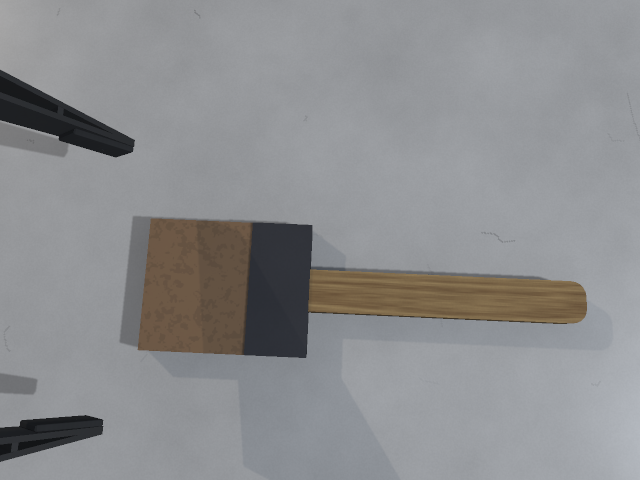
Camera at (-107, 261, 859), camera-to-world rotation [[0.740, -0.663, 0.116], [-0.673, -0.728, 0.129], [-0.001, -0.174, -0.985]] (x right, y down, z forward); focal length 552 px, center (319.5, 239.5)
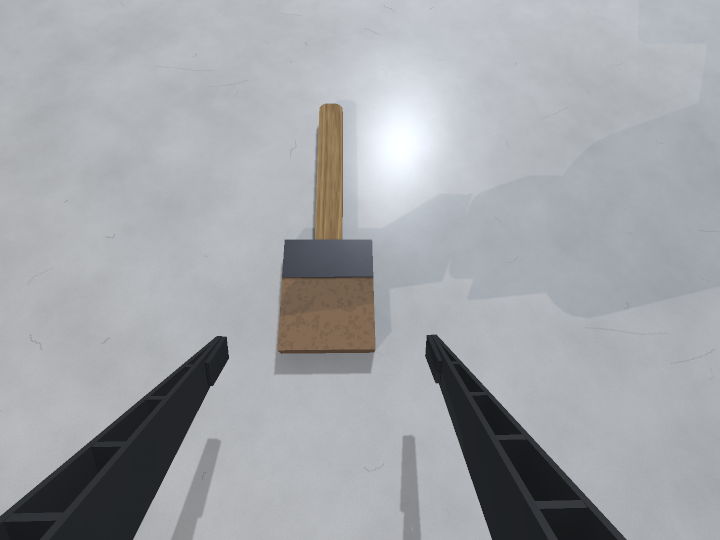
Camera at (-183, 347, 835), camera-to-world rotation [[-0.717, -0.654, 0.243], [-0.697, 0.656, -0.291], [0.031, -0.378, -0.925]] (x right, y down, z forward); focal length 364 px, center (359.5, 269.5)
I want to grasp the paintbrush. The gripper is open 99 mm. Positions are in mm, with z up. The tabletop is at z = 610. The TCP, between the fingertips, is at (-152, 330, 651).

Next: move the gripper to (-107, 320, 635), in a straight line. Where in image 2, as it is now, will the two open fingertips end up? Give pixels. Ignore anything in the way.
(201, 285) and (372, 285)

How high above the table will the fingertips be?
25 mm

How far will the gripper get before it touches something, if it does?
All the way

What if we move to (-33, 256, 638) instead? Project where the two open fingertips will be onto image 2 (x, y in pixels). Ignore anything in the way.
(211, 146) and (359, 147)
